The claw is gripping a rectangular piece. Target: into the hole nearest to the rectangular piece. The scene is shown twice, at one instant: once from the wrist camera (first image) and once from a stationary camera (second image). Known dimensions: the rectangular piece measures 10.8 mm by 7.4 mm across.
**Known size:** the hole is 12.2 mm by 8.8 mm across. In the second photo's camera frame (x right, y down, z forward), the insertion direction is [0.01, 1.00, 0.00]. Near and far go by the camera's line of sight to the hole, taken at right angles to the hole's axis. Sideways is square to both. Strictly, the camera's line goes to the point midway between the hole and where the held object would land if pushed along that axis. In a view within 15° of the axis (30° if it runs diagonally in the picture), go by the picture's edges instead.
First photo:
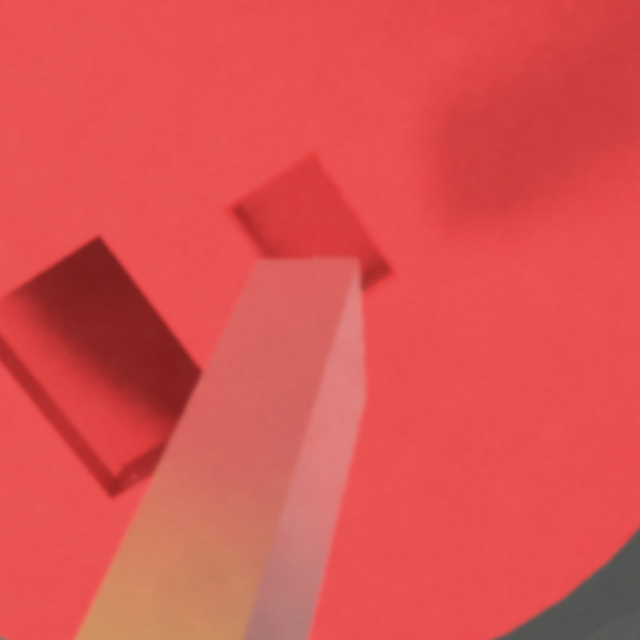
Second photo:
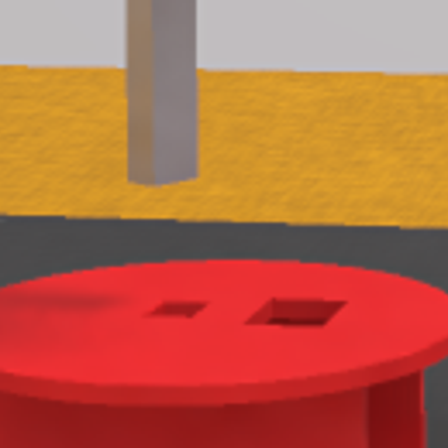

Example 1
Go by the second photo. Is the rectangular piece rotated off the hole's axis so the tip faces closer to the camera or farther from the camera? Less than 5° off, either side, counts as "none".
none
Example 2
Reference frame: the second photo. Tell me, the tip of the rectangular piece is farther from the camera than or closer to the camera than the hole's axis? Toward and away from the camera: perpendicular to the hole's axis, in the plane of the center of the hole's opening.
Farther
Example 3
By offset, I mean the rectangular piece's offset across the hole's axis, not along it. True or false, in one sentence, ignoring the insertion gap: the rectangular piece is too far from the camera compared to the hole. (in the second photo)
True, it is too far from the camera.
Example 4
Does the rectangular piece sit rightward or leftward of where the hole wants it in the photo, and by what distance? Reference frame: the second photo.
Leftward, 2.4 mm
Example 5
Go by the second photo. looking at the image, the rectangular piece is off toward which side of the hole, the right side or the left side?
the left side
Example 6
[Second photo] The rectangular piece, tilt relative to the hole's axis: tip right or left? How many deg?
0°
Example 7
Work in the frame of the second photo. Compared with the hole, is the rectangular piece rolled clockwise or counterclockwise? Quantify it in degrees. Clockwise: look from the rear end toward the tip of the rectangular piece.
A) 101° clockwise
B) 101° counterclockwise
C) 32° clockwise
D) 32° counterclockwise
C
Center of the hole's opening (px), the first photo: x=312, y=242
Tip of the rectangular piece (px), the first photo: x=312, y=328
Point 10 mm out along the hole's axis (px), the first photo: x=297, y=278
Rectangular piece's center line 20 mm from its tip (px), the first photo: x=276, y=435
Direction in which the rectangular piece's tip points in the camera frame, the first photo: [-0.01, -0.43, 0.90]
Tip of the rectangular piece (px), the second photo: x=163, y=180
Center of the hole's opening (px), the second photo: x=176, y=308
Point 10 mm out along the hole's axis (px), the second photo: x=176, y=254
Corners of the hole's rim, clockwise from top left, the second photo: x=144, y=315, x=163, y=299, x=209, y=301, x=190, y=316
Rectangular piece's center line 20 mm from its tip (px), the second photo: x=161, y=72
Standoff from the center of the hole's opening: 23.4 mm
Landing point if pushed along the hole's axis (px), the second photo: x=164, y=306
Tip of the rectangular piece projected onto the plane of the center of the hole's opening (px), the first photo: x=347, y=237
